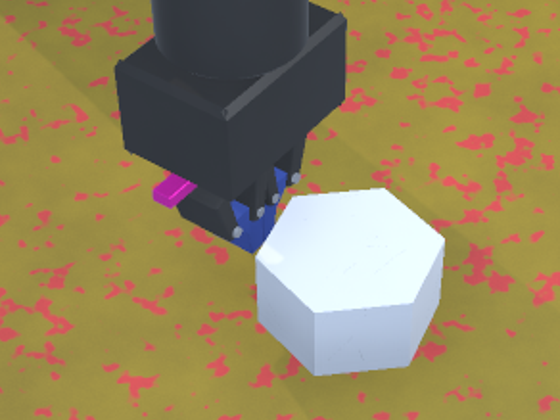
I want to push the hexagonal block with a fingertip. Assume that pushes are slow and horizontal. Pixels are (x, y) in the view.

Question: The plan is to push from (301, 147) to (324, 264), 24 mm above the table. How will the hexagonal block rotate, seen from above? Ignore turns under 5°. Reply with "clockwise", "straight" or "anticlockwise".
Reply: anticlockwise
